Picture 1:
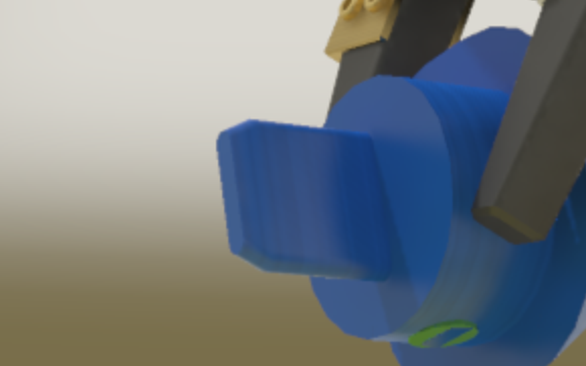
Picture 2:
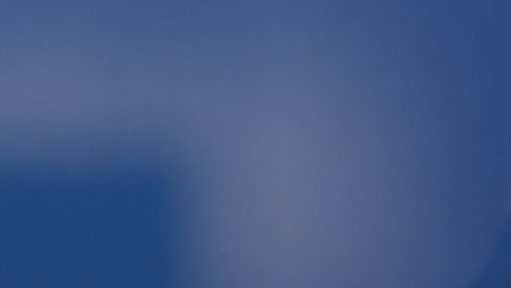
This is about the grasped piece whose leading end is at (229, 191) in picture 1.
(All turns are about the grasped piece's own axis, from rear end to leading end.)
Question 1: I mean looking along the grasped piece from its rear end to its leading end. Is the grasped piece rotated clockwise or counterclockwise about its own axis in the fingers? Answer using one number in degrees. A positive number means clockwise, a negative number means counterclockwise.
15
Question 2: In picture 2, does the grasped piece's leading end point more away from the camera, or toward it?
Away
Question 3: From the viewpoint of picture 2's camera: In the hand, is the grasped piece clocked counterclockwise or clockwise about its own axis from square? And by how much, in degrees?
Clockwise, 15 deg
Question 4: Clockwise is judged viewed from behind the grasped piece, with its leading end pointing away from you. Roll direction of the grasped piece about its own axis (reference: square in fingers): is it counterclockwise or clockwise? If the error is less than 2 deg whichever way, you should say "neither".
Clockwise
